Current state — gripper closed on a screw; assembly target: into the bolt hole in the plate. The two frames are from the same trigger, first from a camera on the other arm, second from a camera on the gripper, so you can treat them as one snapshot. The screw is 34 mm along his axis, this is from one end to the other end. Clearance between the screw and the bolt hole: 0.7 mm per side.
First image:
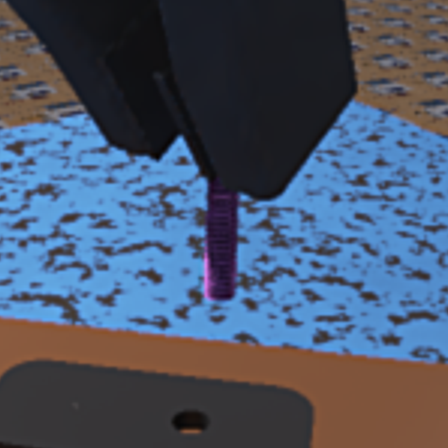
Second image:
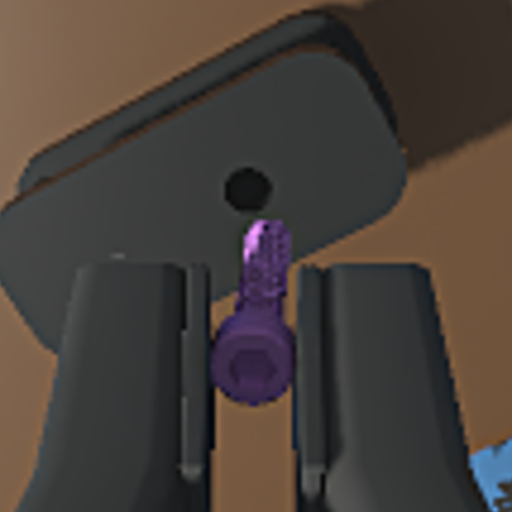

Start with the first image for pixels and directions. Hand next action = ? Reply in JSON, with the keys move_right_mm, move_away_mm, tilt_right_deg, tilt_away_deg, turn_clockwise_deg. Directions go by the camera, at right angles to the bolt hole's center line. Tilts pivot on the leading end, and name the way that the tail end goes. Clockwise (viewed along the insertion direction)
{"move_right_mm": -4.3, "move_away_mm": -0.2, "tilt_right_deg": 0, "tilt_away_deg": -2, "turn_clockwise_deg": 0}
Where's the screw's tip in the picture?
x=219, y=295
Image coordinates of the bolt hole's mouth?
x=190, y=421
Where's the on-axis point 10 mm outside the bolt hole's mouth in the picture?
x=191, y=370
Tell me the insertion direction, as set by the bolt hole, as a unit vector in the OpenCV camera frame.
[-0.05, 0.86, 0.51]
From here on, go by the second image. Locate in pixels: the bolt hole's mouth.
x=248, y=190
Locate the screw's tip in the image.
x=269, y=238
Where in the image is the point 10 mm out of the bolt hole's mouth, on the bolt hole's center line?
x=245, y=218
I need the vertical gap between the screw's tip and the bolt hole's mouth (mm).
24 mm
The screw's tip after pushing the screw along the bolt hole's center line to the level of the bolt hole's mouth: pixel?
x=273, y=170
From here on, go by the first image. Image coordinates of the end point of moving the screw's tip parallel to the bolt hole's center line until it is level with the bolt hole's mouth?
x=217, y=421
